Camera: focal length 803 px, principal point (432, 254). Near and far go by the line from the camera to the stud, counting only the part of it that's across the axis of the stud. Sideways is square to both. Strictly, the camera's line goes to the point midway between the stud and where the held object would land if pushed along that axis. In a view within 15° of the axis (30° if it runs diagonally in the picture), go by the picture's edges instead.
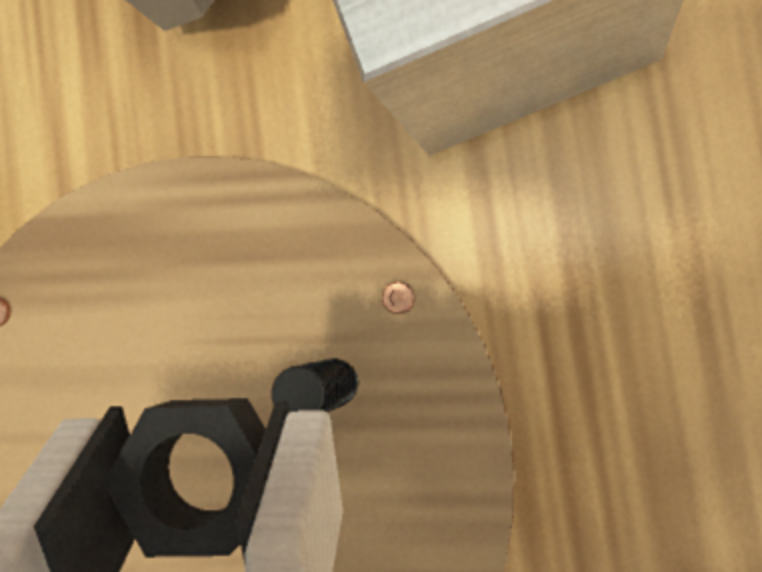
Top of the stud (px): (296, 394)
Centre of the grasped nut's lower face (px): (211, 466)
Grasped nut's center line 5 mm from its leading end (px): (193, 477)
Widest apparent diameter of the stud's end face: 56 px
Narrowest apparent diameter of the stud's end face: 53 px
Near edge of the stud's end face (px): (321, 384)
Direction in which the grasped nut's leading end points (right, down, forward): [0.05, 0.07, 1.00]
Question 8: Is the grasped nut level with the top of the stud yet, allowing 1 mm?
No
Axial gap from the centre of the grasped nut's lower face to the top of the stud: 34.3 mm
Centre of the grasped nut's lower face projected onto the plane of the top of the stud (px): (320, 419)
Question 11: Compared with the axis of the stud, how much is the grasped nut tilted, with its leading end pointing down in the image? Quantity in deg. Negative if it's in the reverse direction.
-3
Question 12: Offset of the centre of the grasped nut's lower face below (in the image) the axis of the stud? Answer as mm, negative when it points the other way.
4.4
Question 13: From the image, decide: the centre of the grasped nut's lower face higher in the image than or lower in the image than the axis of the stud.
Lower
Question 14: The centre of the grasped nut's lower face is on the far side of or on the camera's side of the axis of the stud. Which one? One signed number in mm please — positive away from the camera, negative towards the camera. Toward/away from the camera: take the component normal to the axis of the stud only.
-2.1
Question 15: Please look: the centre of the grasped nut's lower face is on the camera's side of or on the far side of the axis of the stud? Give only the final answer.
Camera's side
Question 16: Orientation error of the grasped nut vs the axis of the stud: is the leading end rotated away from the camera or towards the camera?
Away
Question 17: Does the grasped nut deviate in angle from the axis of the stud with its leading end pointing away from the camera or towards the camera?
Away
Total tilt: 7°
